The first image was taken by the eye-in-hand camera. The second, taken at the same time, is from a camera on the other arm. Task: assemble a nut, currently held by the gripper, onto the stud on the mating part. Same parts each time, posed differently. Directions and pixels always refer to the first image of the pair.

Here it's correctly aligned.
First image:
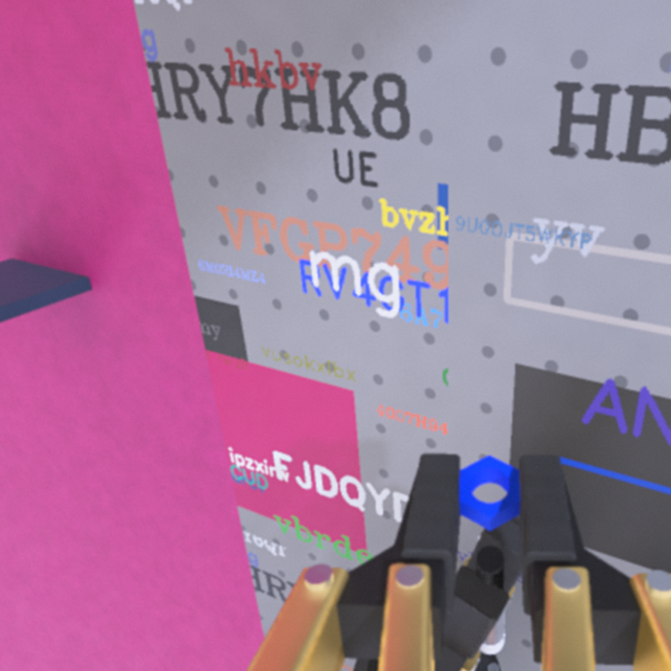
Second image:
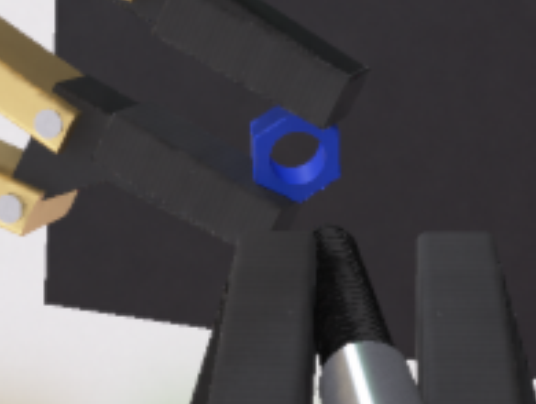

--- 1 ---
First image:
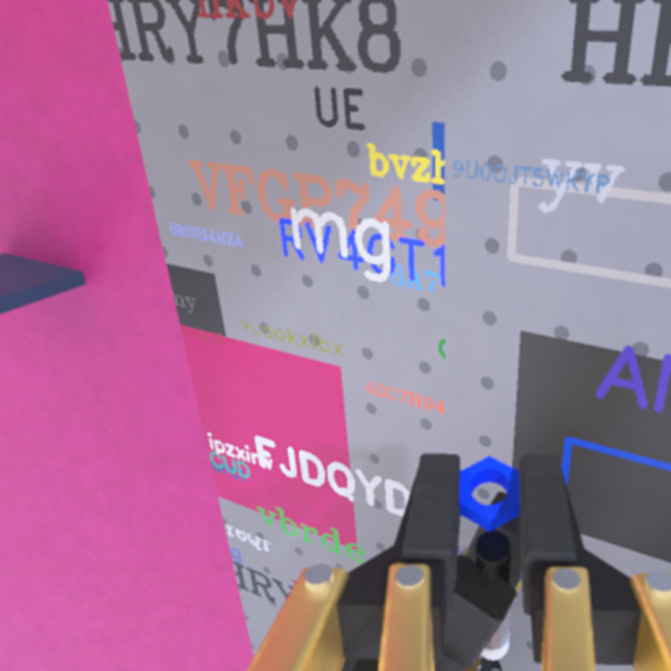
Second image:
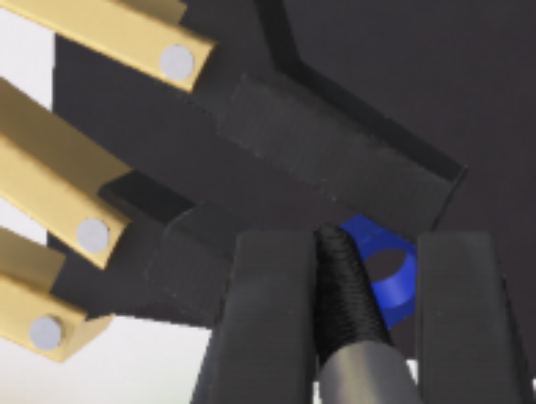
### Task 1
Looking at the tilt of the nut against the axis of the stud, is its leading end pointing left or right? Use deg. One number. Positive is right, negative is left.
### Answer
0
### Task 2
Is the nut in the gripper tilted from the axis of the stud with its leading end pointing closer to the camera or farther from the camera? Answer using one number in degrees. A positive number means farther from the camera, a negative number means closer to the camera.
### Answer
4
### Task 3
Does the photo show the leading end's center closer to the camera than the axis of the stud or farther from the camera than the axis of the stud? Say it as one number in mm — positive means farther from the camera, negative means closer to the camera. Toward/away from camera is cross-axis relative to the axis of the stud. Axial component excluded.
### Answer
9.7
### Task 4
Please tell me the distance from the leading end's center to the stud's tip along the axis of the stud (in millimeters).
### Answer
2.3

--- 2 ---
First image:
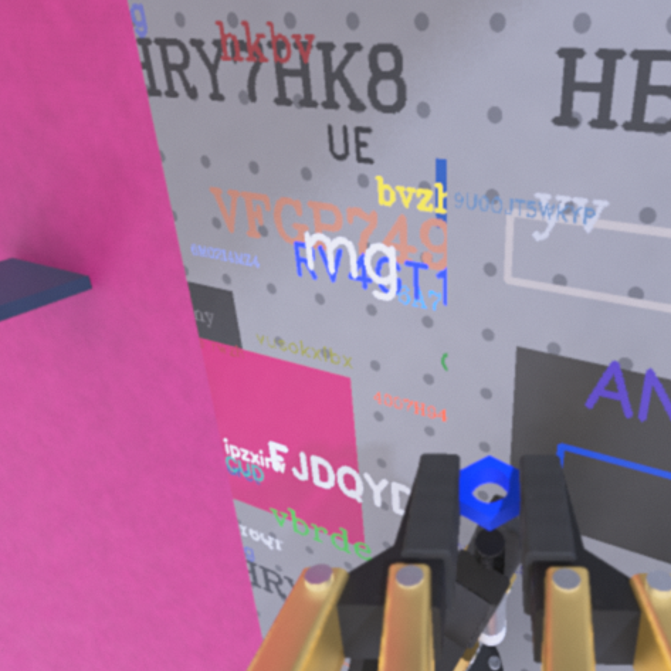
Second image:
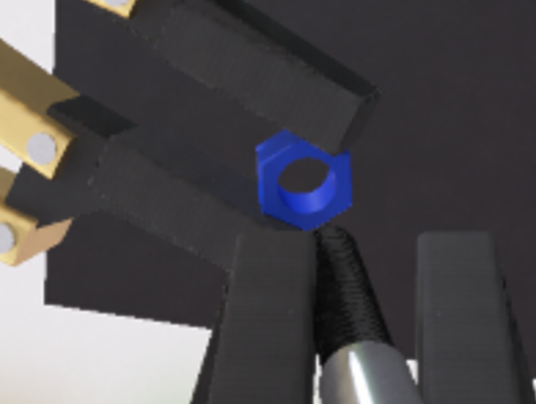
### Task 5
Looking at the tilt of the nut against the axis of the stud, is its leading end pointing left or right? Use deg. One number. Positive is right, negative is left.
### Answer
0
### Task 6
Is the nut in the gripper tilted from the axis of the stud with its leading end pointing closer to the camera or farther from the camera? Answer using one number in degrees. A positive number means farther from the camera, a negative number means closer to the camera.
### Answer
0
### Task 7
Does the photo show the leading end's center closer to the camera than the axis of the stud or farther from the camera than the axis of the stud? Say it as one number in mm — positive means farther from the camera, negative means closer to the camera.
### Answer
0.1
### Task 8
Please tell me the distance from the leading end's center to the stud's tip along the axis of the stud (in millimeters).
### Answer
21.8
